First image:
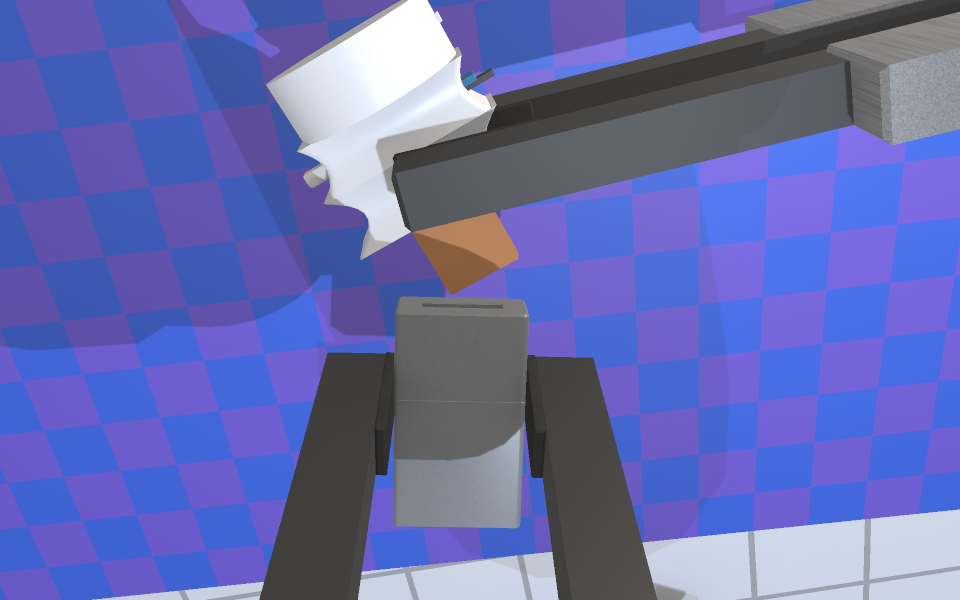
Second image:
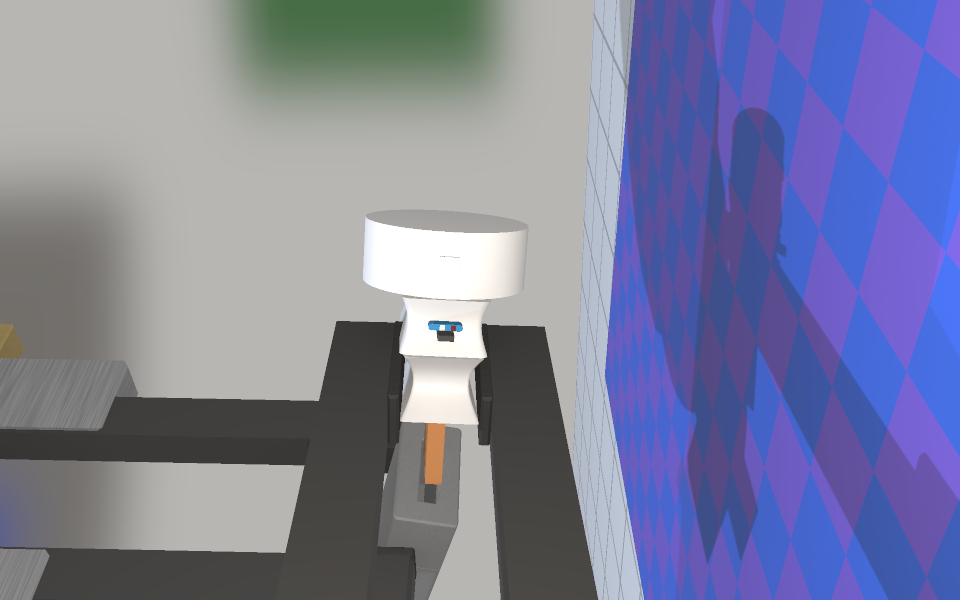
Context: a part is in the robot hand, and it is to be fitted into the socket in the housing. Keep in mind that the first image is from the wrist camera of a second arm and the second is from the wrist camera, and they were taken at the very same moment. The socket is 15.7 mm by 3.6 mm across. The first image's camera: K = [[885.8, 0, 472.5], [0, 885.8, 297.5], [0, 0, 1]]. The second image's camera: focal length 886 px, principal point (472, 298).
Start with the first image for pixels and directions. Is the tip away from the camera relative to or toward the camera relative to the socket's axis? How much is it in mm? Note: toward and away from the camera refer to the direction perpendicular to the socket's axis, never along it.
Toward, 0.3 mm

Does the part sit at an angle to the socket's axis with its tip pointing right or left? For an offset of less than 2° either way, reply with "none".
Right

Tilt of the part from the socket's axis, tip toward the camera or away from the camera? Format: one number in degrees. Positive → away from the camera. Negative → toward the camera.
10

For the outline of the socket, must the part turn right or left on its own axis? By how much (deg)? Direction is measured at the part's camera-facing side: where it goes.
Left, 1°

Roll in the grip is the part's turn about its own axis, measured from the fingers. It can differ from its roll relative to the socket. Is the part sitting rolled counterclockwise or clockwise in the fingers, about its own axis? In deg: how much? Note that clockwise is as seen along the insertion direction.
Counterclockwise, 2°
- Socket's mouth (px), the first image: (462, 305)
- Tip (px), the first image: (485, 274)
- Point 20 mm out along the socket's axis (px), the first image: (464, 204)
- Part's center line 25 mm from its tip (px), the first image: (419, 164)
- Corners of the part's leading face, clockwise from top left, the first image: (452, 289), (516, 253), (518, 258), (452, 294)
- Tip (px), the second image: (432, 469)
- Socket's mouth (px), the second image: (429, 470)
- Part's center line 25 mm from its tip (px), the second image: (439, 351)
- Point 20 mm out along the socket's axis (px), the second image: (448, 411)
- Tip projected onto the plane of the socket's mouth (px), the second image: (426, 487)
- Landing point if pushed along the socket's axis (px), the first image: (484, 306)

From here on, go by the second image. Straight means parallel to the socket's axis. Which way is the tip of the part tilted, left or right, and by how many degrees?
Right, 14 degrees

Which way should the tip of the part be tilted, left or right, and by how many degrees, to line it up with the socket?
Left, 14 degrees
